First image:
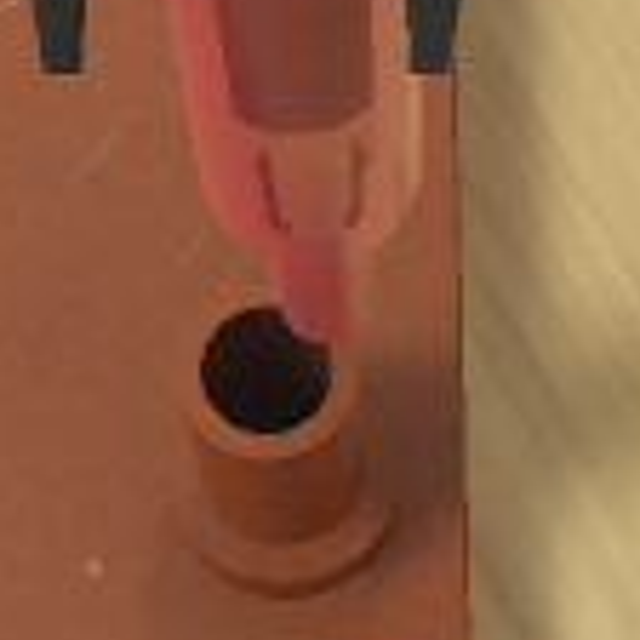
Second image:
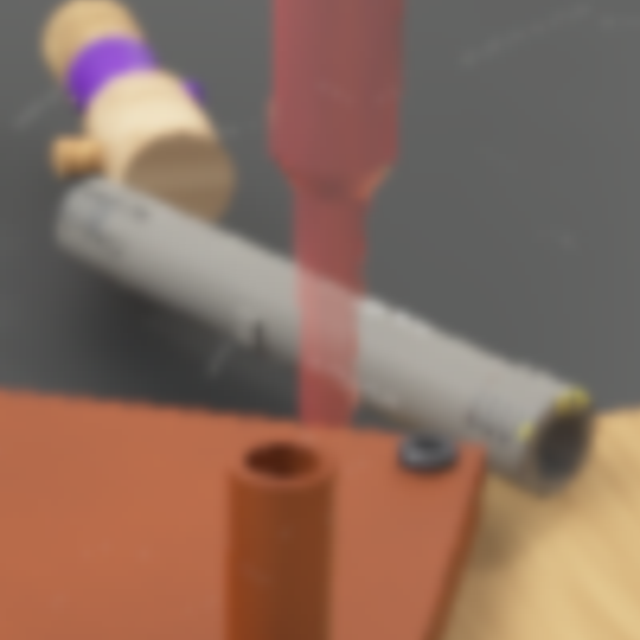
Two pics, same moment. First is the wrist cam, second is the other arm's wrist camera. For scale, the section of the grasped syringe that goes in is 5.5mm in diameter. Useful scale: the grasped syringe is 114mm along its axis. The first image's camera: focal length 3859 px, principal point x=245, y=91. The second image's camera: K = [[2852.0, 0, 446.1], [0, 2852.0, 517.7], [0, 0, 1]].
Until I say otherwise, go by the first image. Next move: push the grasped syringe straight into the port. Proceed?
No. Move the grasped syringe 3.0 mm left and 2.7 mm down in the image. Then slide it straight in.
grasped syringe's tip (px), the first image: x=325, y=301
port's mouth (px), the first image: x=266, y=369
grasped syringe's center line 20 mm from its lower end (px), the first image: x=312, y=183
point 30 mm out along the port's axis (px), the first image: x=236, y=197
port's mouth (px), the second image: x=282, y=460
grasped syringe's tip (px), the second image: x=326, y=418
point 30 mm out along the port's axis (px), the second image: x=290, y=115
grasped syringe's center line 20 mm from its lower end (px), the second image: x=333, y=192
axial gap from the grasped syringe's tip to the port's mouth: 2.9 mm
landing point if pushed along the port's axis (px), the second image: x=325, y=450
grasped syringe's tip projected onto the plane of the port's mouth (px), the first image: x=327, y=316
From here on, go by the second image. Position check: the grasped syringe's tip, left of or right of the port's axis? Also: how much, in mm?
3.5 mm right
